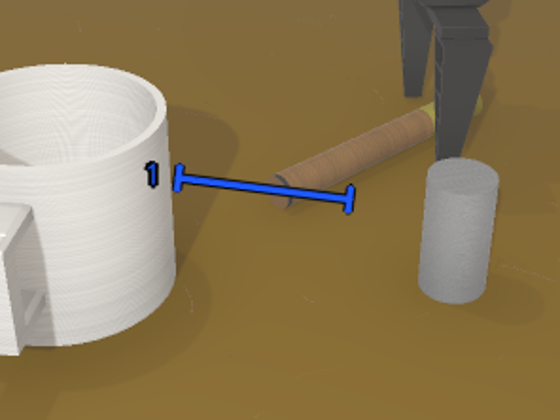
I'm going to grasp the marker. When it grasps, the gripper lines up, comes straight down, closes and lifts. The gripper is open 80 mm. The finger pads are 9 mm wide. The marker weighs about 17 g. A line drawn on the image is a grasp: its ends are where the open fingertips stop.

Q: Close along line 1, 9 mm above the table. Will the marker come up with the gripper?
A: No.
